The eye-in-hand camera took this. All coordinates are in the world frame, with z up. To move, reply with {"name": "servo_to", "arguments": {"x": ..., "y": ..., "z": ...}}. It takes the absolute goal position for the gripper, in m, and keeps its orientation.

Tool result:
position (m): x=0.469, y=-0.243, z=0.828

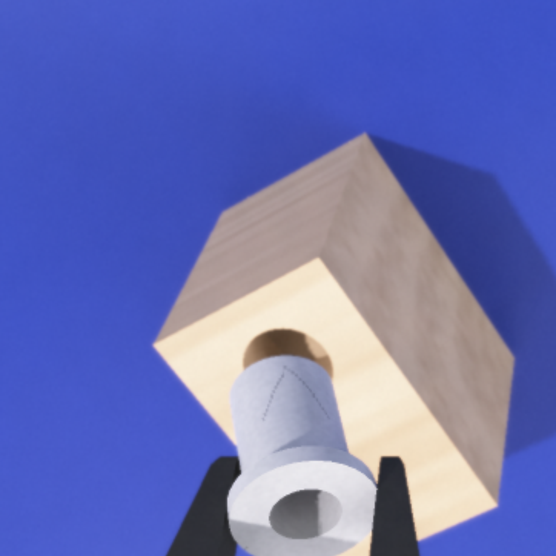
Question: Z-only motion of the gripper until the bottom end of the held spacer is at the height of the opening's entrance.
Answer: {"name": "servo_to", "arguments": {"x": 0.469, "y": -0.243, "z": 0.800}}

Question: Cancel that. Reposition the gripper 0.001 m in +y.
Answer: {"name": "servo_to", "arguments": {"x": 0.469, "y": -0.242, "z": 0.828}}
